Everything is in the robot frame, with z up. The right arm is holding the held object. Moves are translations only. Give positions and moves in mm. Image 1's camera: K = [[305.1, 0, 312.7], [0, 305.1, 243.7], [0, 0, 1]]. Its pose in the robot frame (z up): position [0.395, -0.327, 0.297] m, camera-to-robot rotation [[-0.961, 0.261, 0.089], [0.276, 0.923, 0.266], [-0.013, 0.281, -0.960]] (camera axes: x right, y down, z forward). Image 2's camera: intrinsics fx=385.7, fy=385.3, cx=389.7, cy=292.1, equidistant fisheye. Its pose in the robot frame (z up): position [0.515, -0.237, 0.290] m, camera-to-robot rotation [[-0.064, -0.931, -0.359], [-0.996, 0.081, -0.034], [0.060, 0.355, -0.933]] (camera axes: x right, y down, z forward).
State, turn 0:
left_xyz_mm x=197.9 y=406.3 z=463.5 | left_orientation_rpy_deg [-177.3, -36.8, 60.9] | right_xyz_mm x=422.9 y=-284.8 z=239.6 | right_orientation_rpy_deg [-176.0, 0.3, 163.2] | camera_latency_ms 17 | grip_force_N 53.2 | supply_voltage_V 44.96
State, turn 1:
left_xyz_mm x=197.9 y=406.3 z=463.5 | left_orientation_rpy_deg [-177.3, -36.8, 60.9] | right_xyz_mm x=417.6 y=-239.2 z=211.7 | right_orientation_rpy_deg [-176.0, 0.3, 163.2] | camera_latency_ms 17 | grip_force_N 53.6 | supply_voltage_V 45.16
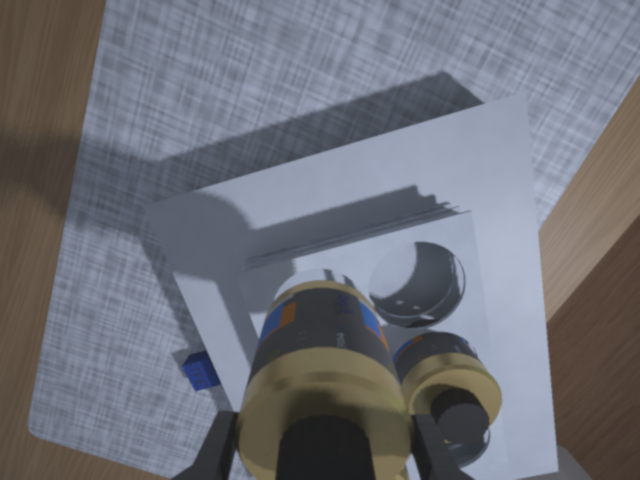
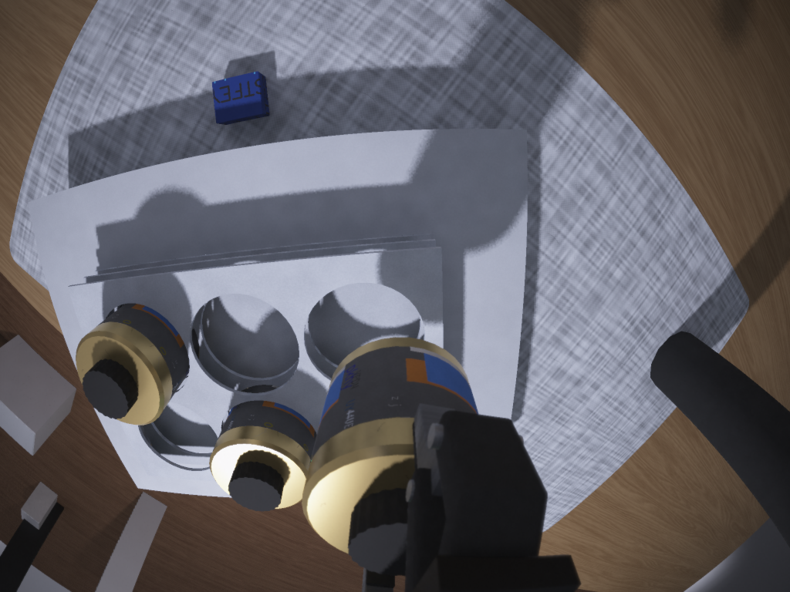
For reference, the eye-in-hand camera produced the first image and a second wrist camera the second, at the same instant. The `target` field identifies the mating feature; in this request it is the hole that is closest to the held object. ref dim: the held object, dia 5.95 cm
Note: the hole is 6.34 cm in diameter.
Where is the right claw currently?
x=417.6 y=-239.2 z=211.7
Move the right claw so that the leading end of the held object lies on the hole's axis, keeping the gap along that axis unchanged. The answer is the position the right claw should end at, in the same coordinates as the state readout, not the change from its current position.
x=422.4 y=-224.9 z=211.7
